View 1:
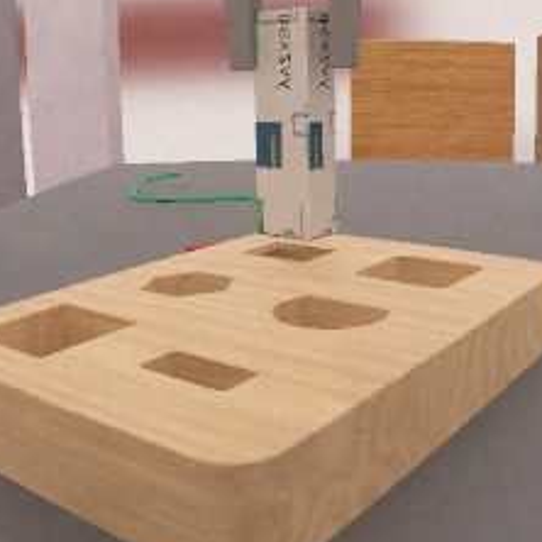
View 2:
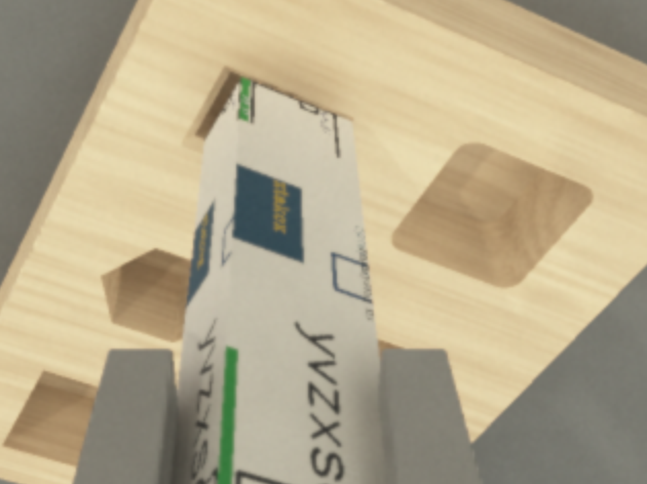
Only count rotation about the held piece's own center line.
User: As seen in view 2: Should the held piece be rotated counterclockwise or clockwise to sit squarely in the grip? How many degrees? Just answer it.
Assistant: Counterclockwise, 27°
